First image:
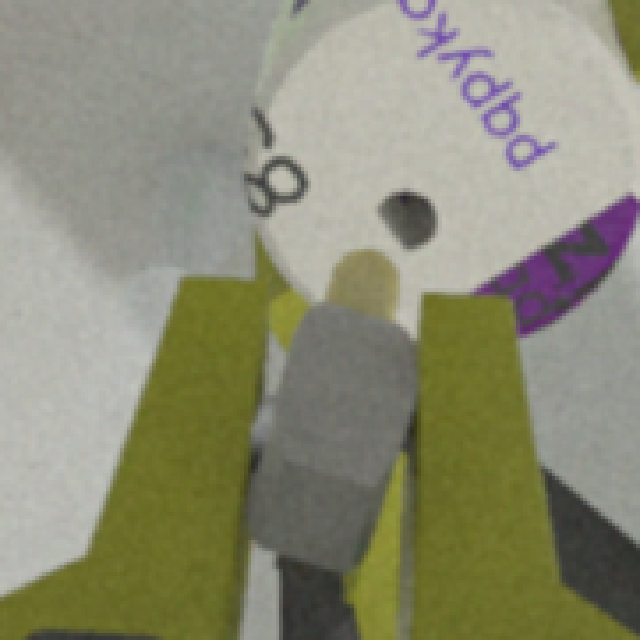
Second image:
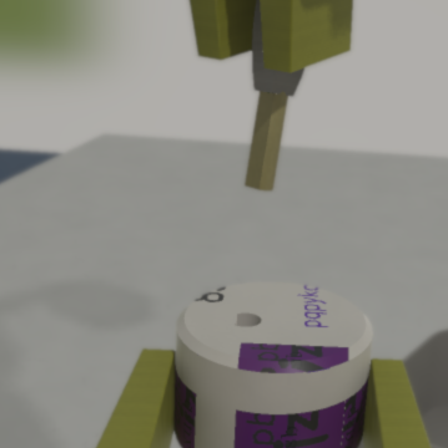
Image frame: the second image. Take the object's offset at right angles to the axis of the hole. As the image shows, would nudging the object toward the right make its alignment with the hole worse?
Yes

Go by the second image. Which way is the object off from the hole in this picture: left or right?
right

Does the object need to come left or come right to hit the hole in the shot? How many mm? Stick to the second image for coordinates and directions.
Left, 1.0 mm

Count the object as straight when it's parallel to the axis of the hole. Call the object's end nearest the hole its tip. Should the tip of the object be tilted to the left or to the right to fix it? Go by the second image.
The tip should be tilted to the right.

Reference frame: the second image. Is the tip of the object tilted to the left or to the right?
The tip is tilted to the left.

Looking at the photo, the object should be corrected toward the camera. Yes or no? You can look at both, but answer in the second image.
Yes

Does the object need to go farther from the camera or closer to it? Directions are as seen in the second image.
Closer to the camera, by 5.5 mm.

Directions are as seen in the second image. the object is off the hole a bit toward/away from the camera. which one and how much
away, 5.5 mm

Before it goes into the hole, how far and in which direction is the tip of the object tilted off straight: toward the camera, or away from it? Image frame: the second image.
10° toward the camera
